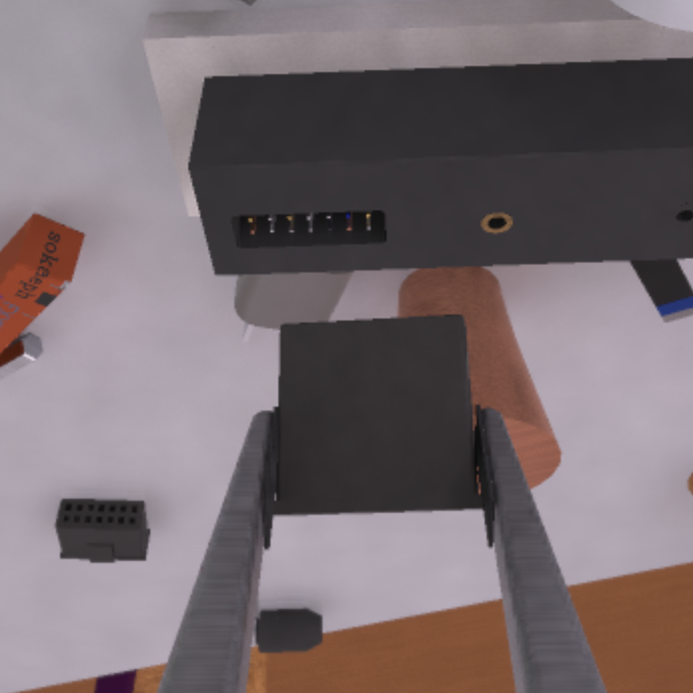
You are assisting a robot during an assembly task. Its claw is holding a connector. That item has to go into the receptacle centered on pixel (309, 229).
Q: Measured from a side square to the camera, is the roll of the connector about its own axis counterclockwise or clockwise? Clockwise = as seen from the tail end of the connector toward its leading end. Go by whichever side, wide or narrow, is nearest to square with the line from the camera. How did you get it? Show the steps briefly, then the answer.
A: Across its leading end, its midline runs from (285, 329) to (464, 319)
Square to the camera, that would run from (283, 327) to (464, 322)
So it's rolled about 7° counterclockwise
Final answer: Counterclockwise
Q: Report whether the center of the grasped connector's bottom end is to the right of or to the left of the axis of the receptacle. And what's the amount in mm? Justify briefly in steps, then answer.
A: Leading end at (374, 324), receptacle at (309, 229)
Gap along the axis ≈ 30.6 mm
Pushed straight in, it lands at (371, 190)
Its miss has a component of 61.2 px right
Scale that way ≈ 4.77 px/mm
Offset = 61.2 / 4.77 = 12.8 mm
Final answer: Right, 12.8 mm
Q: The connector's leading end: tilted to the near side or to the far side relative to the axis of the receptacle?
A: Near side
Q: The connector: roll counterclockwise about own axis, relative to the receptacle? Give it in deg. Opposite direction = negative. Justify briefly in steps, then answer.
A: Across its leading end, its midline runs from (285, 329) to (464, 319)
Matched to the receptacle, that would run from (284, 327) to (464, 321)
So it's rolled about 6° counterclockwise
Final answer: 6
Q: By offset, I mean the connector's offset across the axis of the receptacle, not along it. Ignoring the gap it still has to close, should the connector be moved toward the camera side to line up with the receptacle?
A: No
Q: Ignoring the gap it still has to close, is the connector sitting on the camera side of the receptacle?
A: Yes
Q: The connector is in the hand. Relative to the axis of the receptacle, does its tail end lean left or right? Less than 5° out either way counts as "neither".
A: neither
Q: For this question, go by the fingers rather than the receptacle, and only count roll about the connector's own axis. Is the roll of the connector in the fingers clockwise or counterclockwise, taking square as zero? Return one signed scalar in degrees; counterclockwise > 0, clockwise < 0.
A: 7
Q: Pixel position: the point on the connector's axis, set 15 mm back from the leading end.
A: (376, 416)
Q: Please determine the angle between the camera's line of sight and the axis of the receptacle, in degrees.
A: 53°
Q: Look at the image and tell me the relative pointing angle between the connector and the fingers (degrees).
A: 40°
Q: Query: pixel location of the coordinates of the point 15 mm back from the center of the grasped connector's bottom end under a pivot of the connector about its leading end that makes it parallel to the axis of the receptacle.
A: (375, 406)
